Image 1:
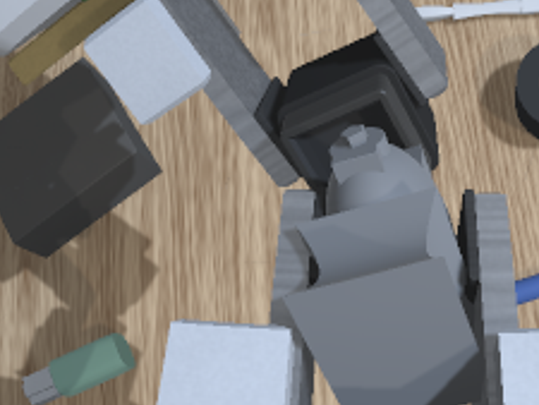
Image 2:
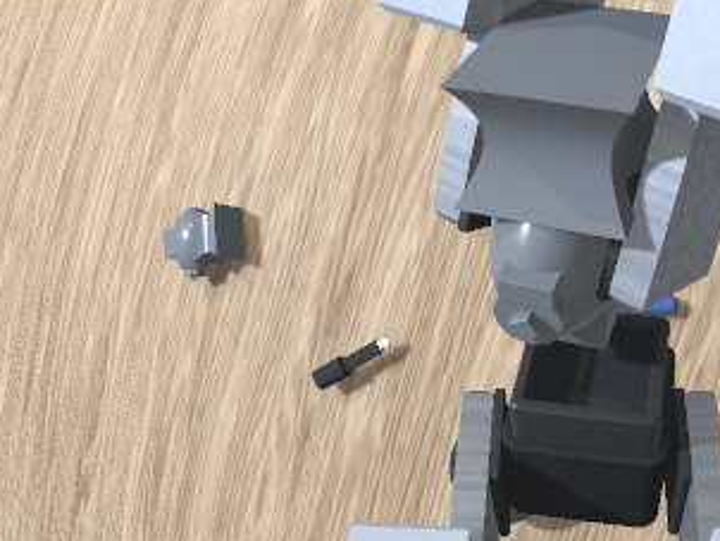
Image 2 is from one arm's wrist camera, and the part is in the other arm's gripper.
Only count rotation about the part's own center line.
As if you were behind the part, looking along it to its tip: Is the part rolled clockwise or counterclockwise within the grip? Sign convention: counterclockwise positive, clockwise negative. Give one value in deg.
+19
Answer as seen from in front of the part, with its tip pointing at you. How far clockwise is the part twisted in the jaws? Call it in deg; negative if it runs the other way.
+19
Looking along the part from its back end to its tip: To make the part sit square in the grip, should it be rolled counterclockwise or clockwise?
Clockwise
